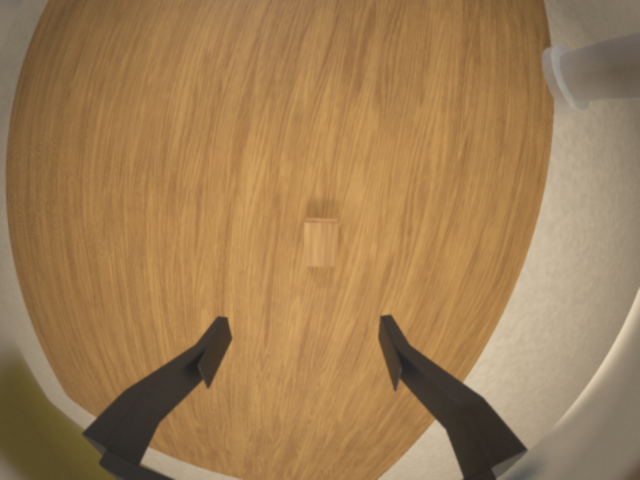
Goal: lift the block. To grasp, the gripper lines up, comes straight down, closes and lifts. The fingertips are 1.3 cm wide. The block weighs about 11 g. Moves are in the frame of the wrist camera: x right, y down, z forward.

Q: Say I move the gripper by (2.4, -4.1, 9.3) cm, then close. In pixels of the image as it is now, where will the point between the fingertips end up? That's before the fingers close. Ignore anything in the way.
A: (339, 240)

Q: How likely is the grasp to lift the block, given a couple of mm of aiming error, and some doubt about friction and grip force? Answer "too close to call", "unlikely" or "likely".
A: likely
